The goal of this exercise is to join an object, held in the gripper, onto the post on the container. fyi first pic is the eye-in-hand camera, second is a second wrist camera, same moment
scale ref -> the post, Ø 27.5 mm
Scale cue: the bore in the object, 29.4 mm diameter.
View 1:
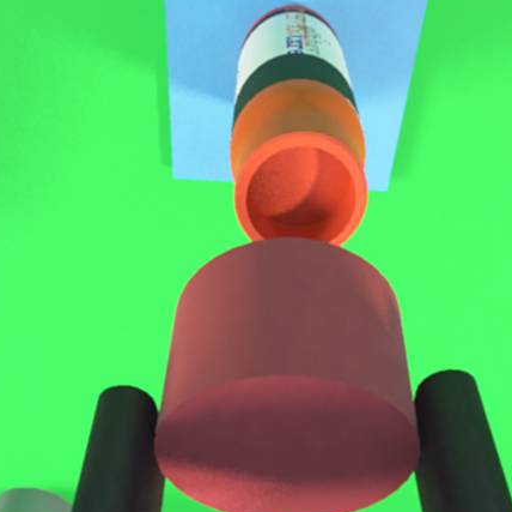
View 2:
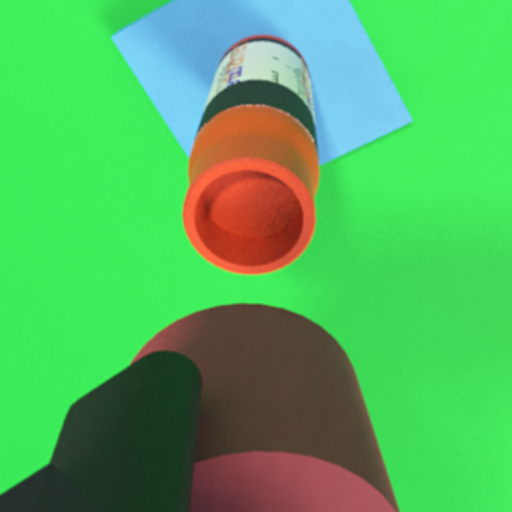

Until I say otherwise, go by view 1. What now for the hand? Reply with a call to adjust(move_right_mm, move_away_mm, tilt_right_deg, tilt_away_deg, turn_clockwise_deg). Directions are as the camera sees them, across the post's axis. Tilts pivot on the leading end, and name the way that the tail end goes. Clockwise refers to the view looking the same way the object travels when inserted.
adjust(3.6, 1.4, 2, -7, 0)
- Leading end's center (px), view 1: (287, 329)
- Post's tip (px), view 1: (300, 201)
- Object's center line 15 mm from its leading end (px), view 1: (286, 406)
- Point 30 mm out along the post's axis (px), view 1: (307, 285)
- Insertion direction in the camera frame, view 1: [0.01, -0.72, 0.69]
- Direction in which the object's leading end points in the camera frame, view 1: [0.03, -0.81, 0.59]
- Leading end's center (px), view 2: (239, 407)
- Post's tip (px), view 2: (248, 219)
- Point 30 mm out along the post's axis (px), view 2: (238, 320)
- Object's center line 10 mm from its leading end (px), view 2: (243, 468)
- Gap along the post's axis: 43.4 mm
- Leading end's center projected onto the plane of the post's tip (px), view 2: (254, 235)
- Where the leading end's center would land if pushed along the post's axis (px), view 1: (282, 197)
